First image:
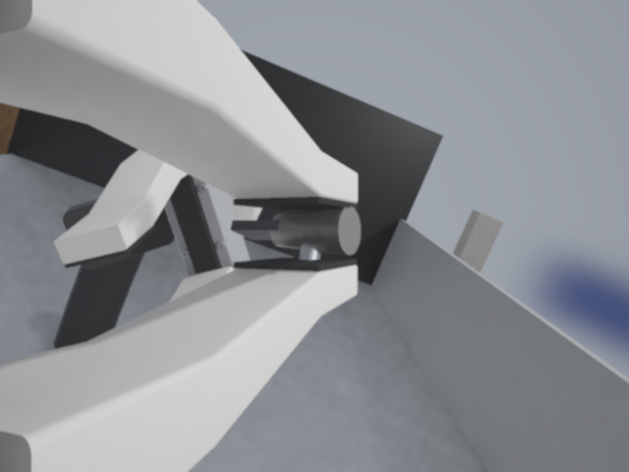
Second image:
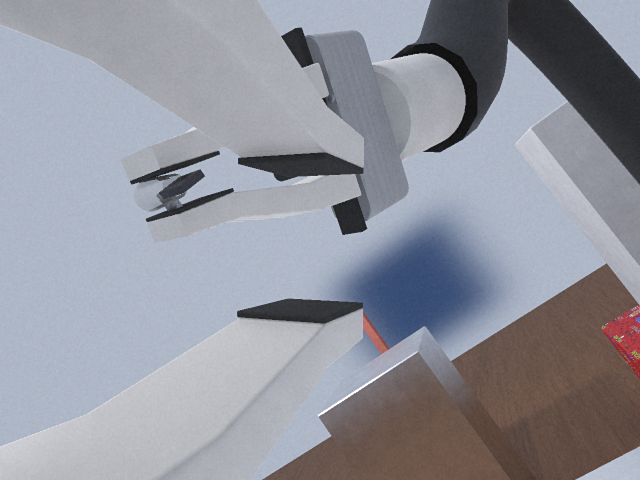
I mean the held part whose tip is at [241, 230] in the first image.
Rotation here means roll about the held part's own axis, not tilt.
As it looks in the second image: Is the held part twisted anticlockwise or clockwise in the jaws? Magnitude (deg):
16.4° anticlockwise
